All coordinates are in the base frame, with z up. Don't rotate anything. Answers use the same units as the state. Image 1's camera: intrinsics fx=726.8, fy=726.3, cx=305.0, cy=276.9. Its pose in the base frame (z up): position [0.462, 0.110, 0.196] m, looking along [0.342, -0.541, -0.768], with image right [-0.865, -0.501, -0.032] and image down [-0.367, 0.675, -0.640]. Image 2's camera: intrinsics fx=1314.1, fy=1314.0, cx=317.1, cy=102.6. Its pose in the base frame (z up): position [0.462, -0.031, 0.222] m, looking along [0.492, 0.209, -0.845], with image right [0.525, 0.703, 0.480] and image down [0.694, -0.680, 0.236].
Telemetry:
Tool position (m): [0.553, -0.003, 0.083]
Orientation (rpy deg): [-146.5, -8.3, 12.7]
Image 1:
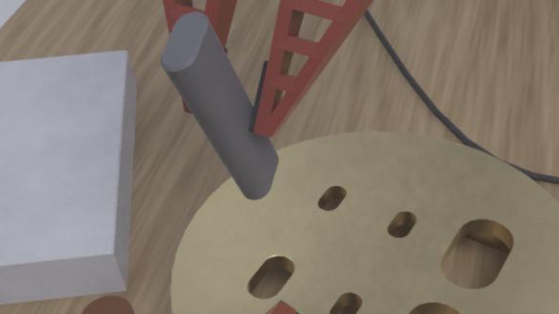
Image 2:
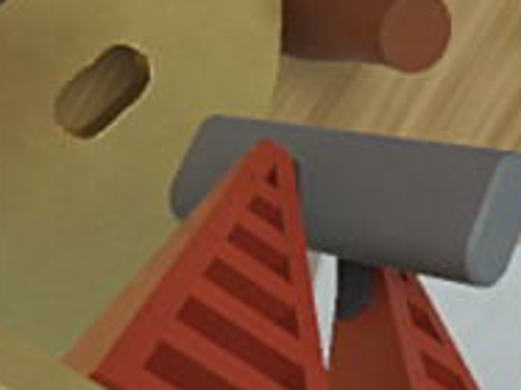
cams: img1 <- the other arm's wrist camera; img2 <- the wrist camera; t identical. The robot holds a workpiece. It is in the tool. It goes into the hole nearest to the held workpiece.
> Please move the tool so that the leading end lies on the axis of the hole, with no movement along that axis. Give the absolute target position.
[0.552, -0.002, 0.083]
